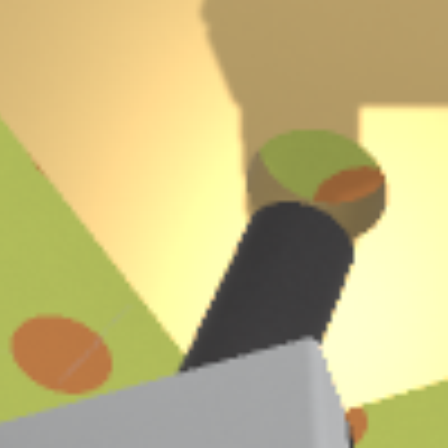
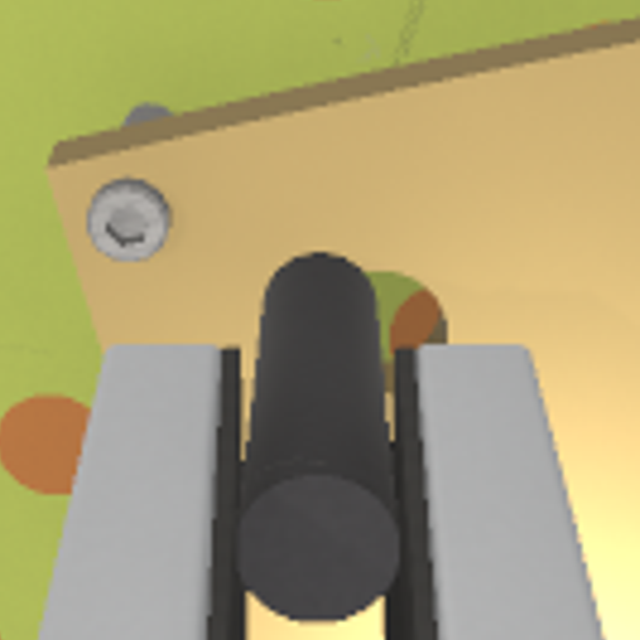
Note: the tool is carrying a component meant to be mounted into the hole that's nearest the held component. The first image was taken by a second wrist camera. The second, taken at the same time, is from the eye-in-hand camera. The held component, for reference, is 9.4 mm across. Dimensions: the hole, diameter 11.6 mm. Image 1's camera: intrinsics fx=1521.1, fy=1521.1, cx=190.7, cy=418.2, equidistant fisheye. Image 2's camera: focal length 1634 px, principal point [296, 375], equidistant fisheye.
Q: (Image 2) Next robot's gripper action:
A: Tilt the component's tail end 8° away from the camera, pivoting on its tip. Shift the component 4.6 mm right and 3.2 mm away from the camera. Then guide it straight in.
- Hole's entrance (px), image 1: [316, 188]
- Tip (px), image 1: [299, 245]
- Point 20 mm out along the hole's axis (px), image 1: [276, 352]
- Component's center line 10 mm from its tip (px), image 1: [264, 326]
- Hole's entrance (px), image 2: [377, 334]
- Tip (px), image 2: [319, 307]
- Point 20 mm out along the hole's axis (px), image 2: [389, 461]
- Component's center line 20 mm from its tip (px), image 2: [319, 398]
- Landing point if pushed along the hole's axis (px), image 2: [319, 303]
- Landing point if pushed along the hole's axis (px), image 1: [301, 239]
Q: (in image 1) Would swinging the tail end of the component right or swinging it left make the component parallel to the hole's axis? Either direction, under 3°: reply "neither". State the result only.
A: Right
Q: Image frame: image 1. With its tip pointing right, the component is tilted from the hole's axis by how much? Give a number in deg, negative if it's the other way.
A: 7
